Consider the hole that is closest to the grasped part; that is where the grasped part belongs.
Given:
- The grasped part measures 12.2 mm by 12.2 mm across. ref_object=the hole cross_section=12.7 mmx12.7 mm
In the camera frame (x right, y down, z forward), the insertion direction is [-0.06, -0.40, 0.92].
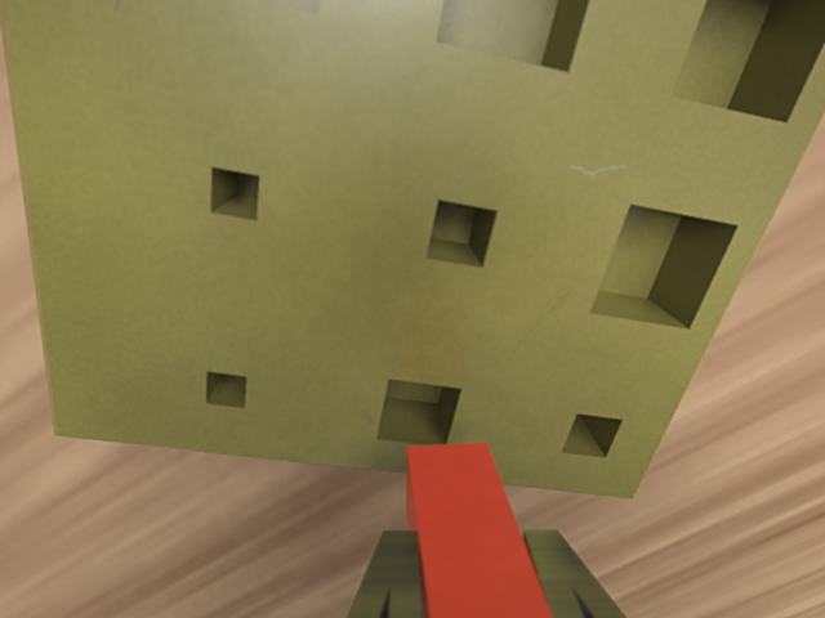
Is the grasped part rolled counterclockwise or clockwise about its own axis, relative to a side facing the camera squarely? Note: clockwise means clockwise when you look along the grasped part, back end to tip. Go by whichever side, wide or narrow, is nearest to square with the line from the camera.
Clockwise
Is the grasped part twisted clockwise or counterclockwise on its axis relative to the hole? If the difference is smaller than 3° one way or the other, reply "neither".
Counterclockwise
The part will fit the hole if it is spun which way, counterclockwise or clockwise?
clockwise
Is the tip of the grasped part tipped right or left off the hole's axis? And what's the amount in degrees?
3° left
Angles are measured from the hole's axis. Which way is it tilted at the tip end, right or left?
left
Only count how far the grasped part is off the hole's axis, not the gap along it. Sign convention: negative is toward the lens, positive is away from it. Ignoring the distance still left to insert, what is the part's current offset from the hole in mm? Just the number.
4.1
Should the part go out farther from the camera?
No
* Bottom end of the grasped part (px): (445, 475)
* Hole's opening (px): (418, 414)
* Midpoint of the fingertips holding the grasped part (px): (469, 544)
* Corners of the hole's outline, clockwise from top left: (388, 378), (462, 388), (445, 447), (376, 439)
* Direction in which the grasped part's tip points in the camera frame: [-0.10, -0.41, 0.91]
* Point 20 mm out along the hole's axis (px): (428, 504)
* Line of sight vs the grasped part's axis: 45°
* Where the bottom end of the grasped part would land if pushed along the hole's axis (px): (437, 430)
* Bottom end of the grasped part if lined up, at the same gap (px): (423, 457)
